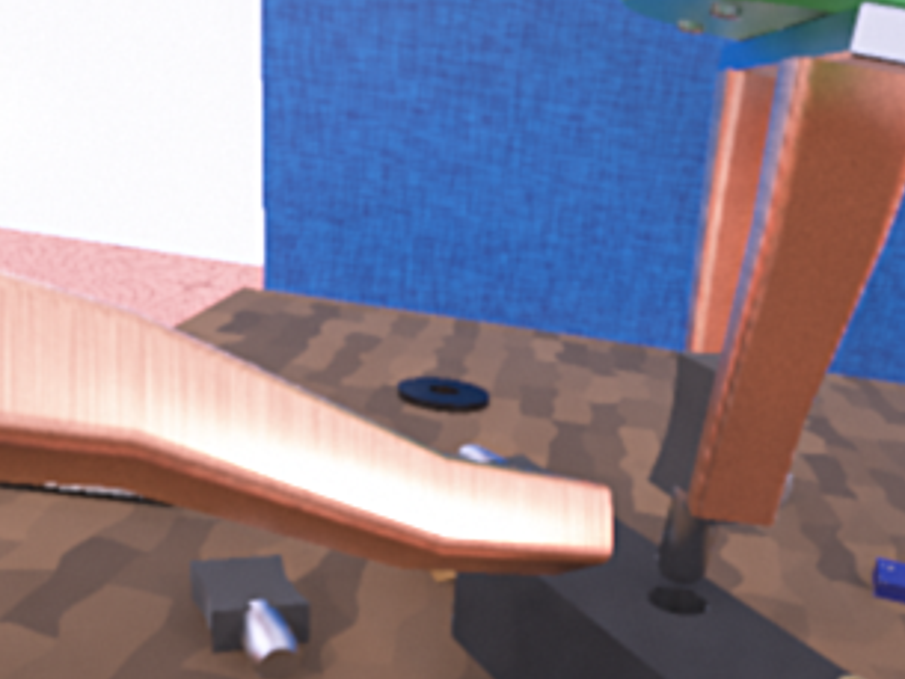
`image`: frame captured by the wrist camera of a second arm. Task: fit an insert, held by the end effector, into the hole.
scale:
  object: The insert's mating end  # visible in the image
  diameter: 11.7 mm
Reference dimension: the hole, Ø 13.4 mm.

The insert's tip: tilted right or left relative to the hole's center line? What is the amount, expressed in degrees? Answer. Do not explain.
2° left
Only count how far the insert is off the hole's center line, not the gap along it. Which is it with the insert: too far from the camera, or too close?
Too far from the camera, 4.8 mm.
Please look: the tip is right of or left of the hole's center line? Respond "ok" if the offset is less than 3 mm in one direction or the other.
ok
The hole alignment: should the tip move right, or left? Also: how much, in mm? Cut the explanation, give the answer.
1.0 mm right
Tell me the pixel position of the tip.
(678, 574)
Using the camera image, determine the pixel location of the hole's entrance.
(677, 600)
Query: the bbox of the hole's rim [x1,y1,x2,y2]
[647, 587, 707, 614]
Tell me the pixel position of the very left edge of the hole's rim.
(648, 594)
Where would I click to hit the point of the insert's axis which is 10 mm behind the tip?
(689, 534)
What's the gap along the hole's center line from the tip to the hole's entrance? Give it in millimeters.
4.0 mm
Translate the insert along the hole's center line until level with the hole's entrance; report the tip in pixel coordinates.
(675, 590)
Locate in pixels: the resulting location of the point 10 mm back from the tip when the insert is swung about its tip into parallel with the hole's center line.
(688, 533)
